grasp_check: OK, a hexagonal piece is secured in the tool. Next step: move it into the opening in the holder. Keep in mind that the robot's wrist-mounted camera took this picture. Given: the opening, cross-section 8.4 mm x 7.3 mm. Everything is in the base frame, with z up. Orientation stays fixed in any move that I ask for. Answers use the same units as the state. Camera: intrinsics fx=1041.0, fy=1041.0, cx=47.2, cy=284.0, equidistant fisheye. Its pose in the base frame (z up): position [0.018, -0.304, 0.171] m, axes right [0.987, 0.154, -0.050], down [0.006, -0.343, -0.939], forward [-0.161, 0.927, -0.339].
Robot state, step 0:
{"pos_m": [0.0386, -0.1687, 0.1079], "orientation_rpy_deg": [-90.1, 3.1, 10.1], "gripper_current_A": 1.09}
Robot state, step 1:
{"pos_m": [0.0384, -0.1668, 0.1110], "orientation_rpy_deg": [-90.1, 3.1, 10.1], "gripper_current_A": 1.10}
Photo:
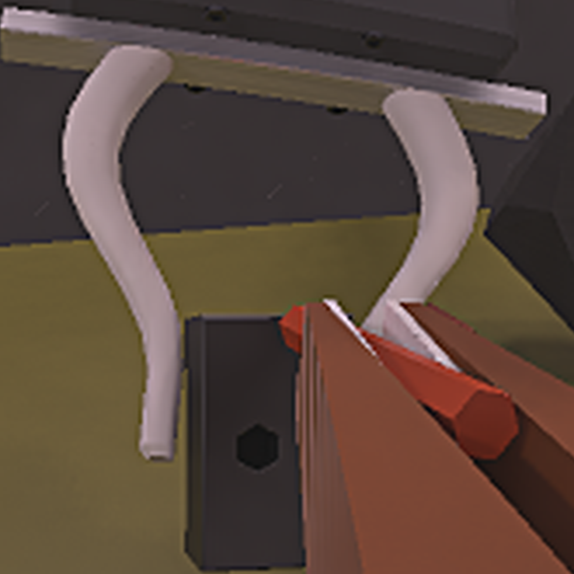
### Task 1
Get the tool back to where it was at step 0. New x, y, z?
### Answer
[0.0386, -0.1687, 0.1079]

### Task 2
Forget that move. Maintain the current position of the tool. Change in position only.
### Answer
[0.0000, 0.0000, 0.0000]

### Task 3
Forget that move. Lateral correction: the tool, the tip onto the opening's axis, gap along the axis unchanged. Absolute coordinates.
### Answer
[0.0332, -0.1764, 0.0918]
